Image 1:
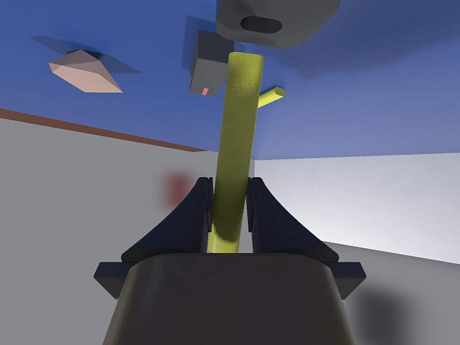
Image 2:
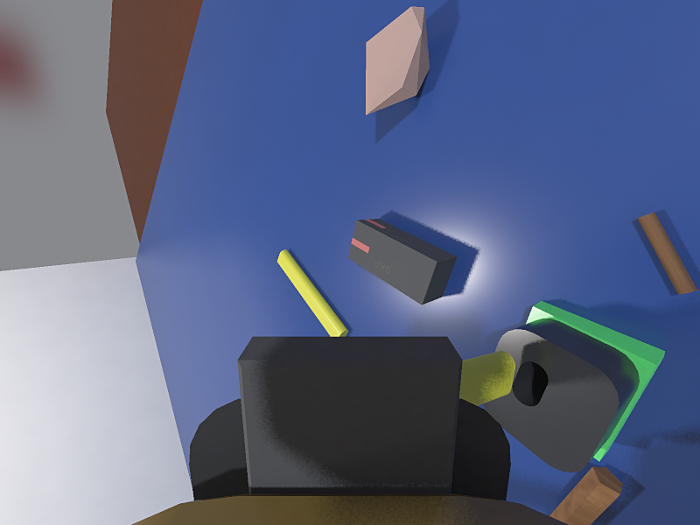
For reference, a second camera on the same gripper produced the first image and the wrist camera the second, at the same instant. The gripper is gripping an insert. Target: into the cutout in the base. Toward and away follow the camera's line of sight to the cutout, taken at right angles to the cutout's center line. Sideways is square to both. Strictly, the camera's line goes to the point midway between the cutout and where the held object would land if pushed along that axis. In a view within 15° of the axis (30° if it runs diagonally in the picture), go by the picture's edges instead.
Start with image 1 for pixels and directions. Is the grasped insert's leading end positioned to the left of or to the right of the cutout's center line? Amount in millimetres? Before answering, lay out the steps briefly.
Leading end at [246, 56], cutout at [261, 25]
Gap along the axis ≈ 11.9 mm
Pushed straight in, it lands at [248, 31]
Its miss has a component of 12.9 px to the left
Scale that way ≈ 2.08 px/mm
Offset = 12.9 / 2.08 = 6.2 mm
Answer: Left, 6.2 mm
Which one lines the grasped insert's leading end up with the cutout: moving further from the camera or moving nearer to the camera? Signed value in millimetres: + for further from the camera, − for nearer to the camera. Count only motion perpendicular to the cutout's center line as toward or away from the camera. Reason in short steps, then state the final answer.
Image 1: leading end at [246, 56], cutout at [261, 25]
Image 2: leading end at [502, 373], cutout at [529, 384]
Let g be the gap along the axis, d the offset away from image 1's camera, and s the offset to the right in image 1
s ≈ -6.2 mm
In image 1 it looks 12.9 mm out along the axis: 0.87 g + 0.5 d + 0.01 s = 12.9
In image 2 it looks -8.1 mm across the axis (down is positive): -0.77 d + 0.64 s = -8.1
Solving: g = 11.8 mm, d = 5.4 mm
Answer: -5.4
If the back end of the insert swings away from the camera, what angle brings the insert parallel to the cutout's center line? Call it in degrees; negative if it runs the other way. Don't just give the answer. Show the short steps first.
If it were straight, the insert would be seen about 66° from end-on
It's seen about 71° from end-on
Its back end leans 71 - 66 = 5° further from the camera, so its leading end points nearer to the camera
Answer: -5
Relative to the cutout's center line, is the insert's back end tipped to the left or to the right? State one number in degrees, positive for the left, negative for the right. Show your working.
Leading end at [246, 56]
50 mm back along its center line: [234, 155]
If it were straight, that would be at [241, 156]
The difference has a component of 6.8 px to the left
At about 1.88 px/mm, that's 6.8 / 1.88 = 3.6 mm
Its back end leans asin(3.6 / 50) = 4° that way, so its leading end points to the right
Answer: 4
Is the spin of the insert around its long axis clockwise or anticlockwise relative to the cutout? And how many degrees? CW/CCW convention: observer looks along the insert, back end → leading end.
Anticlockwise, 11 deg
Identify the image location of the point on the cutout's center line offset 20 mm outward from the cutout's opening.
[258, 69]
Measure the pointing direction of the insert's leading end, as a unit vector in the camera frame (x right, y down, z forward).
[0.12, -0.98, -0.17]
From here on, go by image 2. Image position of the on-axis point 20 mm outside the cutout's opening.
[503, 400]
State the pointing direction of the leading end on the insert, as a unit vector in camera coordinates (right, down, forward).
[0.85, -0.01, 0.53]
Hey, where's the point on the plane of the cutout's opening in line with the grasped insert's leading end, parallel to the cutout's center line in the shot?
[517, 364]
